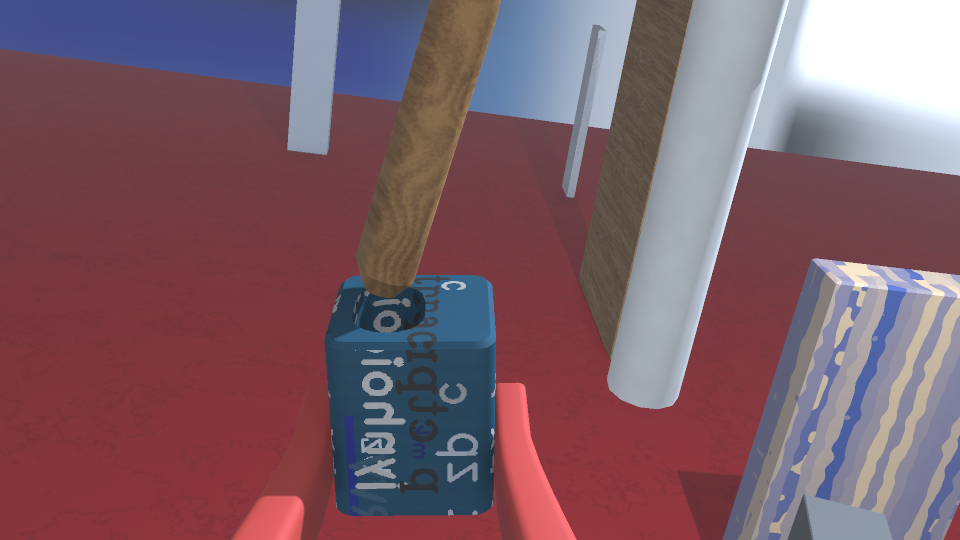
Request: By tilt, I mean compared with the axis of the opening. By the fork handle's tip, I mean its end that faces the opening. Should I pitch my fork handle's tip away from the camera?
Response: Yes.
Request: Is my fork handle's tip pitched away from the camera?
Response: No.
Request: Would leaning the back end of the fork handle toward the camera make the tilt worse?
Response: No
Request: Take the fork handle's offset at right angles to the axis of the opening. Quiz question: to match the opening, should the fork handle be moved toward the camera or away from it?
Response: Toward it
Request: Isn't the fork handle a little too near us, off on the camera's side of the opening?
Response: No
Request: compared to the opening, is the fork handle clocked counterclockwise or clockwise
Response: counterclockwise
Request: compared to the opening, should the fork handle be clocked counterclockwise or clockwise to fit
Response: clockwise
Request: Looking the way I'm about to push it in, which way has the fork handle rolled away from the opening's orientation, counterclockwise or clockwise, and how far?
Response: Counterclockwise, 15.0°.
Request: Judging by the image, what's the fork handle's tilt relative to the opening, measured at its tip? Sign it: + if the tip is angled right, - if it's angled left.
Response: -18.1°
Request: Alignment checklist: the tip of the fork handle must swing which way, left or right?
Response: right
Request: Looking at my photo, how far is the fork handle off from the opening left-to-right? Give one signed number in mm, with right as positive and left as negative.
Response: -2.0 mm
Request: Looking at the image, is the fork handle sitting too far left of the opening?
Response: Yes
